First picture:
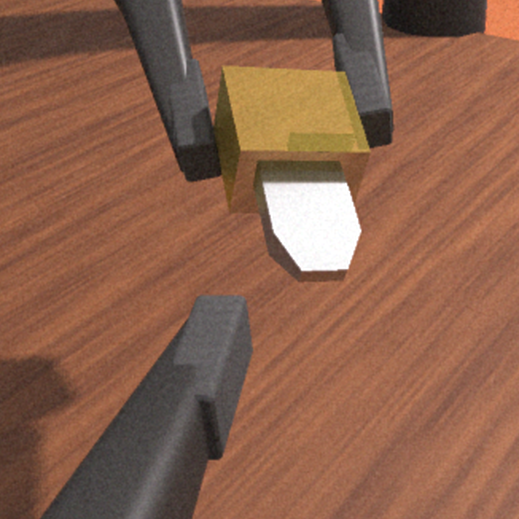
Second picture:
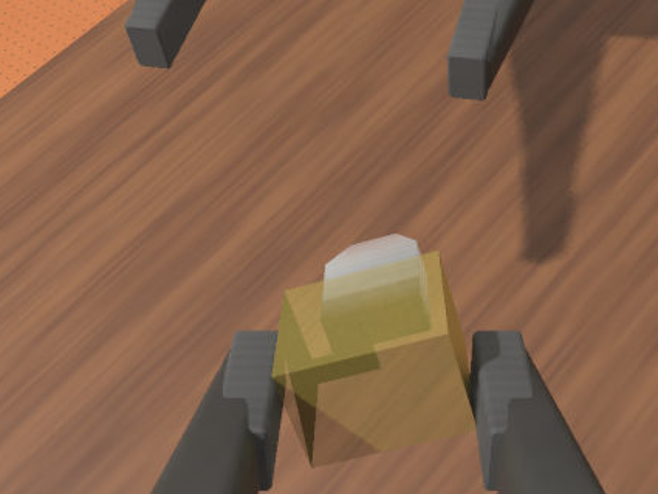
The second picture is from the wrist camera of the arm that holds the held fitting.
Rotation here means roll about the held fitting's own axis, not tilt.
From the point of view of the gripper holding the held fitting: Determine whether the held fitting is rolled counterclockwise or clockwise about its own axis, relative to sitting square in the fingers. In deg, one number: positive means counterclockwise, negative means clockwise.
17
